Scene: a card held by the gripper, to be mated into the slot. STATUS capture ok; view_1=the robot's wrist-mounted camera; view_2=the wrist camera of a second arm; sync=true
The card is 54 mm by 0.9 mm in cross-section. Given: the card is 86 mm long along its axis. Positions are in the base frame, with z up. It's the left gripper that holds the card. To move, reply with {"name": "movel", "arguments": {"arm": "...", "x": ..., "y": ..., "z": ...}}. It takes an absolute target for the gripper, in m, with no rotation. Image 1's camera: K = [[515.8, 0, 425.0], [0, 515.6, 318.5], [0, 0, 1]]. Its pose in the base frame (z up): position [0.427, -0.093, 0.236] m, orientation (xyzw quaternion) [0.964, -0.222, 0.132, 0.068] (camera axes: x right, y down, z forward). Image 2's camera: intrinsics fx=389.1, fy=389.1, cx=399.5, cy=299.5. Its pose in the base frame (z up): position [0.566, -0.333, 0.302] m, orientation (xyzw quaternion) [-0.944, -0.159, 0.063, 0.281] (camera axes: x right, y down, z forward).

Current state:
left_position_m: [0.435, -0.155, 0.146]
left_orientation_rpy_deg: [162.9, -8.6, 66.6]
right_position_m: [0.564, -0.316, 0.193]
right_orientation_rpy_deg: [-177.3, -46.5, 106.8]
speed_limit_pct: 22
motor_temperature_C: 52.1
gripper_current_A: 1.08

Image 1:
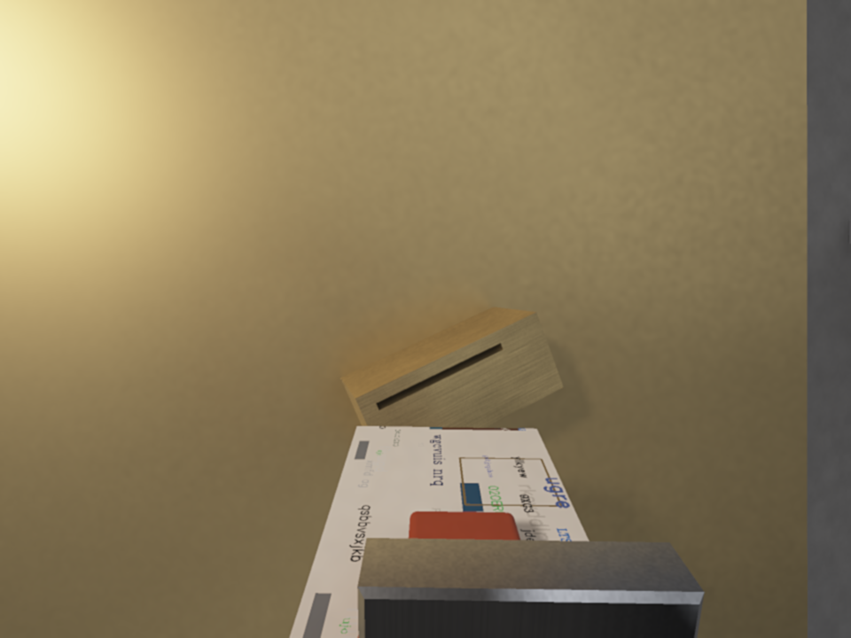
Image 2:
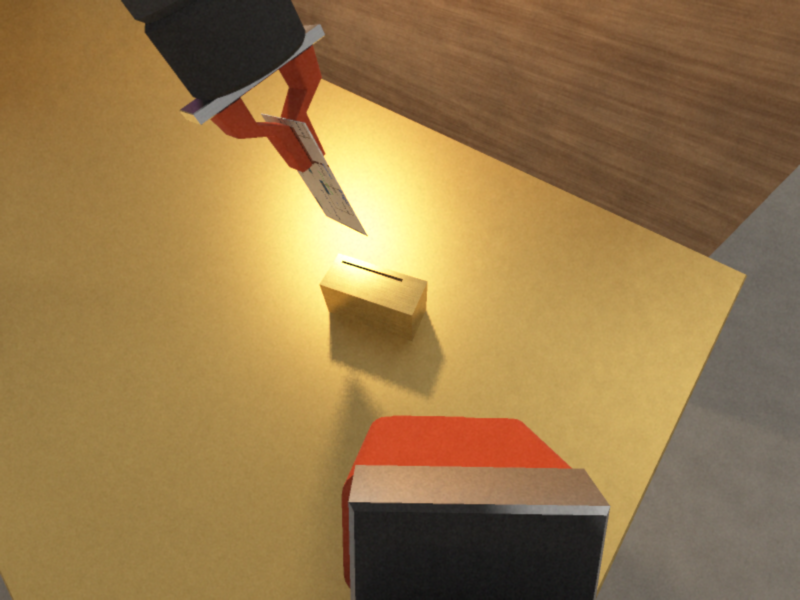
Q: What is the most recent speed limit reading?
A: 22%
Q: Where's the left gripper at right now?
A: [0.435, -0.155, 0.146]
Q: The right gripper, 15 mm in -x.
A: {"name": "movel", "arguments": {"arm": "right", "x": 0.549, "y": -0.316, "z": 0.193}}
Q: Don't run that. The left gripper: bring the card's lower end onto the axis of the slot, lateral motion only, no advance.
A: {"name": "movel", "arguments": {"arm": "left", "x": 0.451, "y": -0.155, "z": 0.146}}
